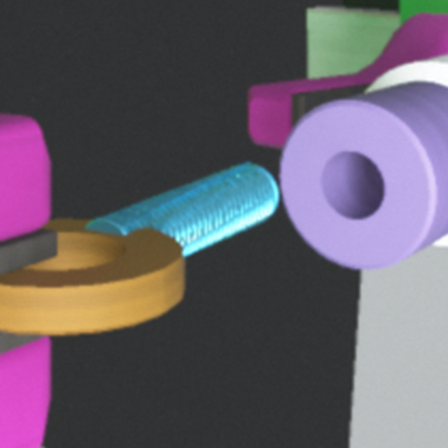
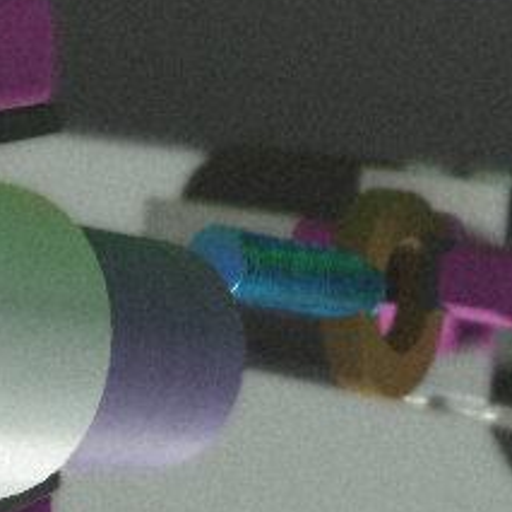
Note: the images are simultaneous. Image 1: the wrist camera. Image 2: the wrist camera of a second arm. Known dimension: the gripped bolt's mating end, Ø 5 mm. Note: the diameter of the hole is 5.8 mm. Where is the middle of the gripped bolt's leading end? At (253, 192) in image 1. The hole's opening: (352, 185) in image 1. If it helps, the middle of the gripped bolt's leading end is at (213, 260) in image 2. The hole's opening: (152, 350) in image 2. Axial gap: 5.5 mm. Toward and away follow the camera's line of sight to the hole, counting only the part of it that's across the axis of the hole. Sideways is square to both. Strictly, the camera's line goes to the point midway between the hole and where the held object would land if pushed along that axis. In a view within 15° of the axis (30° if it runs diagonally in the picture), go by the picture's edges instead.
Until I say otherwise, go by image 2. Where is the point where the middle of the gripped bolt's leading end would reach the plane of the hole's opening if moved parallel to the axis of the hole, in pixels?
(171, 252)
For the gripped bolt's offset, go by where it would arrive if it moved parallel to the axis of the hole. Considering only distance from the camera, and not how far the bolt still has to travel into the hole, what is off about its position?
It is too close to the camera
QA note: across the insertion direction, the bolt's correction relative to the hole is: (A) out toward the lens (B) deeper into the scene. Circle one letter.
B
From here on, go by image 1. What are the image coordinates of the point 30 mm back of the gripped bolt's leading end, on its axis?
(32, 282)
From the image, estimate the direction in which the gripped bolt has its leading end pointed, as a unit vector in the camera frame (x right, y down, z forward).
[0.61, -0.04, 0.79]
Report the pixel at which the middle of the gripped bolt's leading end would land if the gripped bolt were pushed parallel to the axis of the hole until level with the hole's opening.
(284, 181)
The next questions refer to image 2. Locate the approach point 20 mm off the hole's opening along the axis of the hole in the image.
(295, 363)
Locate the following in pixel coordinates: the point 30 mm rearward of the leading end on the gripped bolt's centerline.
(404, 295)
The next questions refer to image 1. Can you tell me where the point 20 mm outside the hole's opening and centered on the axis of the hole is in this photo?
(234, 232)
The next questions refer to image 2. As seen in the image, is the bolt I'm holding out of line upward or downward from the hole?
upward
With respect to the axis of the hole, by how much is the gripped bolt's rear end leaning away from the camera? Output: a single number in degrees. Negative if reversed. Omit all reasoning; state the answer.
-1
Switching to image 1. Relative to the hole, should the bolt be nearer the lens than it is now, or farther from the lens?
Nearer
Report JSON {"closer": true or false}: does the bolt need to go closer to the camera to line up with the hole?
{"closer": true}
